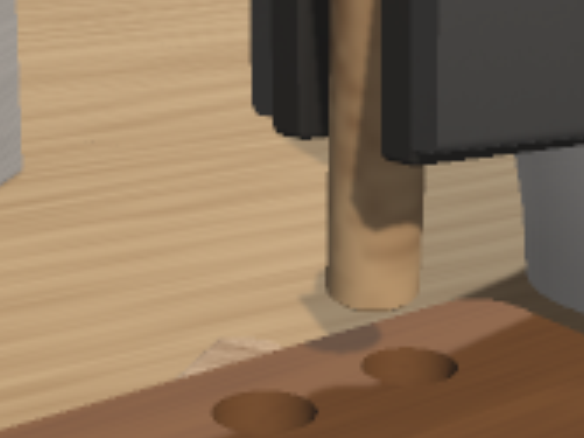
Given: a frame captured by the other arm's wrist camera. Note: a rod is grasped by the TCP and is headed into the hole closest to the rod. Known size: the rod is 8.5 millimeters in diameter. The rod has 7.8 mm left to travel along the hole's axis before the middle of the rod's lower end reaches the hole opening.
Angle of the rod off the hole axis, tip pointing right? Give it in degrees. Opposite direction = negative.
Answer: 0
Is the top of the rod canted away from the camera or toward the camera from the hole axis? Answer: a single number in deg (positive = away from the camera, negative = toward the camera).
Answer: -9
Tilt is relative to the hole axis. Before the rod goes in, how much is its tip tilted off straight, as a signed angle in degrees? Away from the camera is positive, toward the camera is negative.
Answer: +9°
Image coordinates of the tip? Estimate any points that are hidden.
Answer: [372, 291]
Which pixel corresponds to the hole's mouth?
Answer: [409, 366]
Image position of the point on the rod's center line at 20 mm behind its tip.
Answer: [379, 90]
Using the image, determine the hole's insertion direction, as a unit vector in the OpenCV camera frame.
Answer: [-0.08, 0.94, 0.33]
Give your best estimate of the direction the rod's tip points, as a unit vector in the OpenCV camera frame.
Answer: [-0.11, 0.87, 0.47]
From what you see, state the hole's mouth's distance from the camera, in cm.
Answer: 16.9 cm
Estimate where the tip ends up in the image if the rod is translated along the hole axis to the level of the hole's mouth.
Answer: [370, 369]
